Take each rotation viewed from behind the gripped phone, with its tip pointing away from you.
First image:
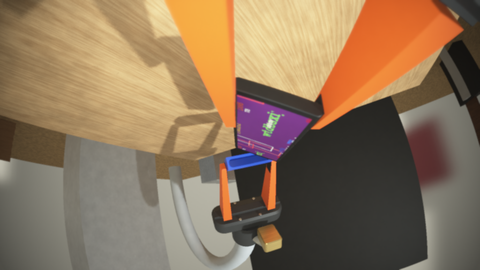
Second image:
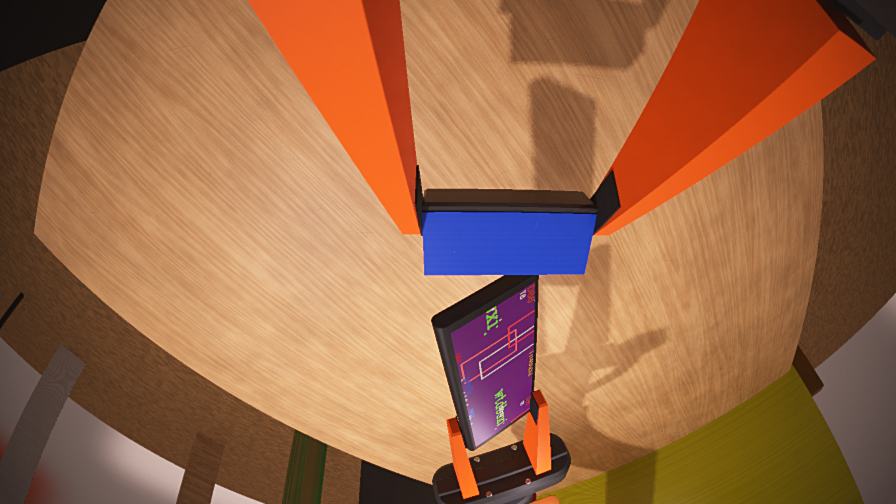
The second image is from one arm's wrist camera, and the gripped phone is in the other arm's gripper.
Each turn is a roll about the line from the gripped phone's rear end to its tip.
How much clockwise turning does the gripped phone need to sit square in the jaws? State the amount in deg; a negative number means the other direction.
-19
